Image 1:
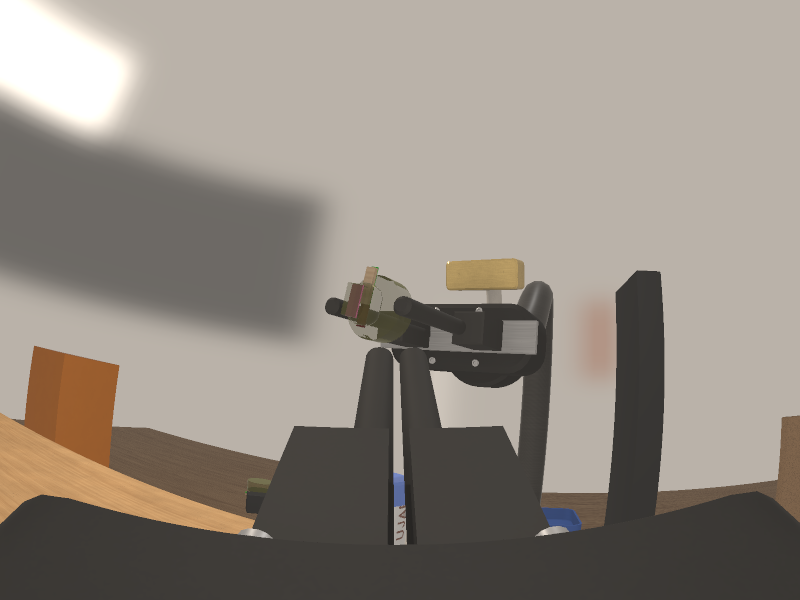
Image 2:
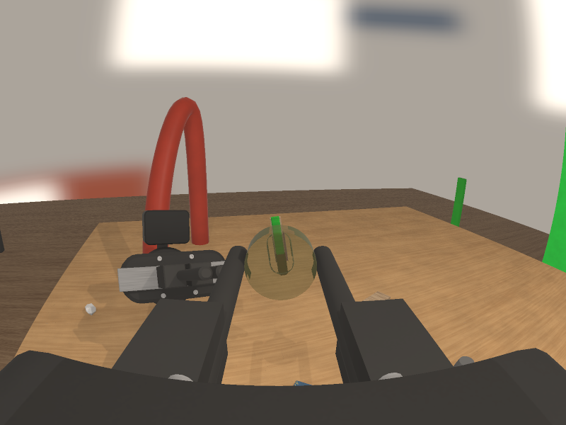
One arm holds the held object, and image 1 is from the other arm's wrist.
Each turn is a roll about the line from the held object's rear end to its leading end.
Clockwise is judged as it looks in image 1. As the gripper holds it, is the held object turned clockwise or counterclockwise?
clockwise
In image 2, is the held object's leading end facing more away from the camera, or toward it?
away
